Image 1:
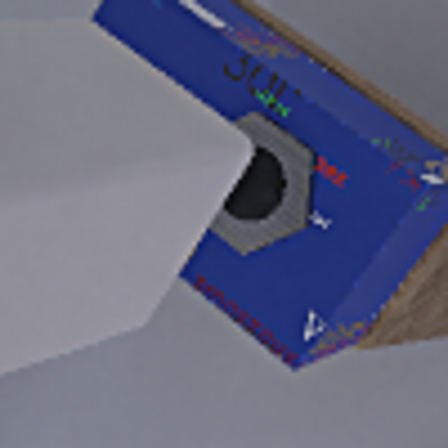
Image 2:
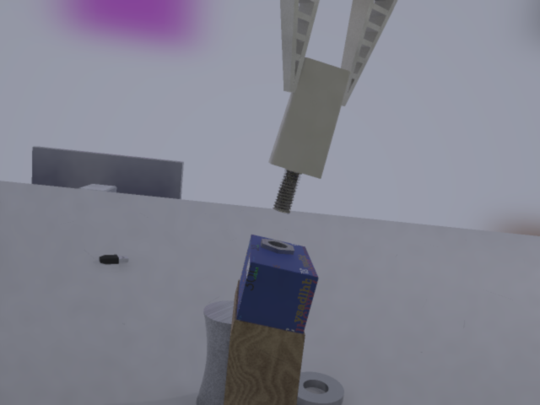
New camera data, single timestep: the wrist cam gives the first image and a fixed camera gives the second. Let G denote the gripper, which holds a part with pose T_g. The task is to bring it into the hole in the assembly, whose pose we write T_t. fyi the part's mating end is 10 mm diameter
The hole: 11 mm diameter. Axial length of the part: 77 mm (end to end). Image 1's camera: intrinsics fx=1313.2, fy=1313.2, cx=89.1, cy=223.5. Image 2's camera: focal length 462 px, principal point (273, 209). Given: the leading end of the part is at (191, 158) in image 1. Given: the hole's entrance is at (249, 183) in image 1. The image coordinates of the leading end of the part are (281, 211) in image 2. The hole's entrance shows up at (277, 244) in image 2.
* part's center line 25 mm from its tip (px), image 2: (294, 165)
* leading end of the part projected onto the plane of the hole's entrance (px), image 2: (272, 244)
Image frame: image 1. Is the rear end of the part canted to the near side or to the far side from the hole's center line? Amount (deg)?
0°
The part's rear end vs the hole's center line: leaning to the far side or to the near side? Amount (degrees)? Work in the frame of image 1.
0°
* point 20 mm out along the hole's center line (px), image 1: (189, 188)
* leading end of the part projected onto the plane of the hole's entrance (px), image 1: (247, 156)
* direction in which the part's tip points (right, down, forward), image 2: [-0.29, 0.95, 0.12]
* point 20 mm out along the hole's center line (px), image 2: (286, 209)
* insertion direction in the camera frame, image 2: [-0.24, 0.96, 0.16]
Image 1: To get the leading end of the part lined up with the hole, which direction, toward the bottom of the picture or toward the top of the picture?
down
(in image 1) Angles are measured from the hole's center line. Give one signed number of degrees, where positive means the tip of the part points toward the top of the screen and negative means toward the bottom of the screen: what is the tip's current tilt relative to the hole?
4
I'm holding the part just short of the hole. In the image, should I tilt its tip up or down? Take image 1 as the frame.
Down
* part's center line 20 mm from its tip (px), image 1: (119, 171)
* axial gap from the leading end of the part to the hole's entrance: 18.7 mm
